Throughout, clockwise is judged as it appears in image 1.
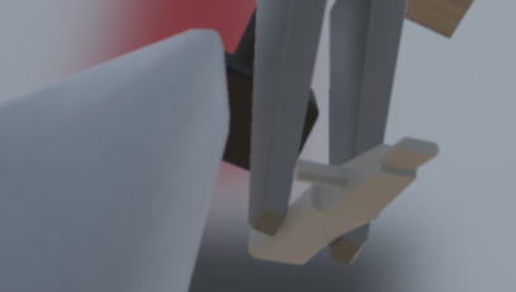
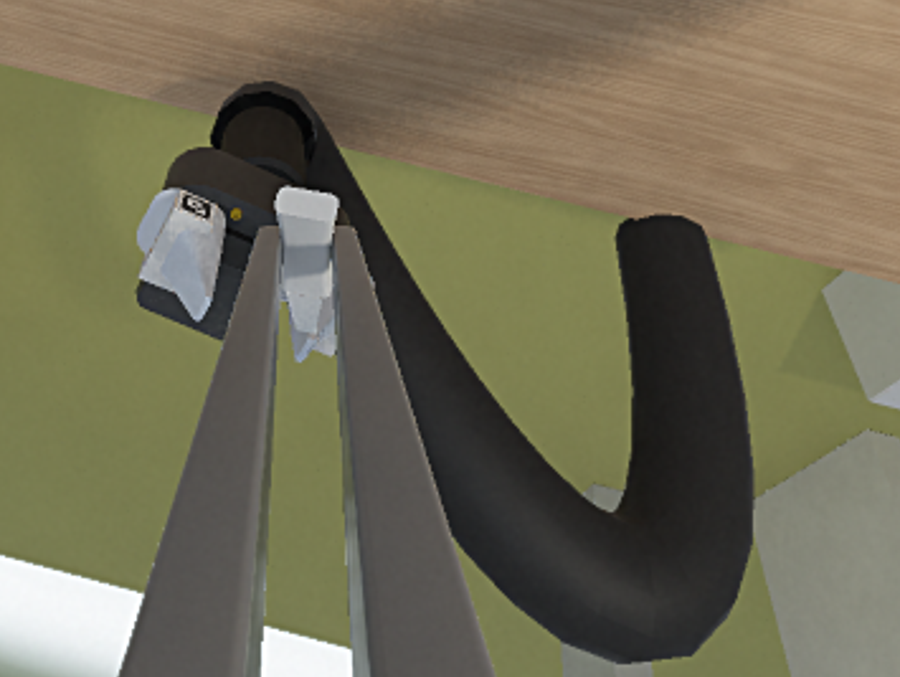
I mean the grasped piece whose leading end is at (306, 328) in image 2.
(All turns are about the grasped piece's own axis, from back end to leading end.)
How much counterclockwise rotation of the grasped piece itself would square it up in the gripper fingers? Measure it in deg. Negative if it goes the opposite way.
-11

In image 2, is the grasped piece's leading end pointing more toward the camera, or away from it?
away
